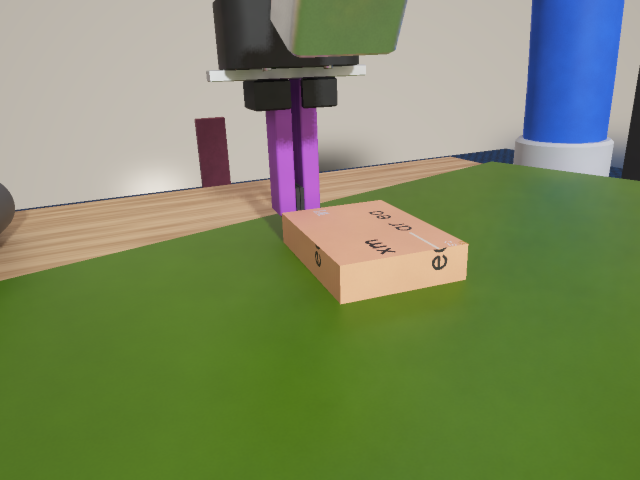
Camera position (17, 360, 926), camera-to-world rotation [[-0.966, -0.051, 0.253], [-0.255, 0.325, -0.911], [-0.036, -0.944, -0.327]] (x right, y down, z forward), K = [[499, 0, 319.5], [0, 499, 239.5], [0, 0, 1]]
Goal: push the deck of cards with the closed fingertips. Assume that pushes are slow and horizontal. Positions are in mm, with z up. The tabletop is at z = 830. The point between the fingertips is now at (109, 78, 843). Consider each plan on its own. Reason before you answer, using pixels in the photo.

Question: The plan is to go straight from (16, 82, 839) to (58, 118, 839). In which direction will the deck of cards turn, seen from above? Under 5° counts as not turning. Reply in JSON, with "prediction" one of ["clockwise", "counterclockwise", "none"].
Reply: Center of mass: (364, 242)
Path: (452, 226) to (367, 242)
Looking along the push, its line passes 1 mm left of the center of mass.
That leaves almost no lever to turn it.
Answer: {"prediction": "none"}

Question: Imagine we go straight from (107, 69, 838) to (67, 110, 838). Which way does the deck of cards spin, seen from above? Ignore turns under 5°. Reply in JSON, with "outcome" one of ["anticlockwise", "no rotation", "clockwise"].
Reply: Center of mass: (364, 242)
Path: (304, 214) to (353, 238)
The line of the push goes through the center of mass.
That leaves almost no lever to turn it.
Answer: {"outcome": "no rotation"}

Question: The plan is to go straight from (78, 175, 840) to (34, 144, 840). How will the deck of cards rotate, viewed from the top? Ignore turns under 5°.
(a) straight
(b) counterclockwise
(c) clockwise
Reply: Center of mass: (364, 242)
Path: (297, 281) to (410, 261)
Looking along the push, its line passes 36 mm right of the center of mass.
Pushing on the right turns it counterclockwise.
Answer: b

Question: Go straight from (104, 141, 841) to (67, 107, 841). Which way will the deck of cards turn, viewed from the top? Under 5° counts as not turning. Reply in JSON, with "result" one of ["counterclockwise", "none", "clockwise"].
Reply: Center of mass: (364, 242)
Path: (268, 249) to (353, 231)
Looking along the push, its line passes 13 mm left of the center of mass.
Pushing on the left turns it clockwise.
Answer: {"result": "clockwise"}

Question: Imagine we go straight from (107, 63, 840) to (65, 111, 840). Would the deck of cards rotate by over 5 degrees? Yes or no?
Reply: Center of mass: (364, 242)
Path: (306, 209) to (356, 236)
Looking along the push, its line passes 1 mm left of the center of mass.
That leaves almost no lever to turn it.
Answer: No
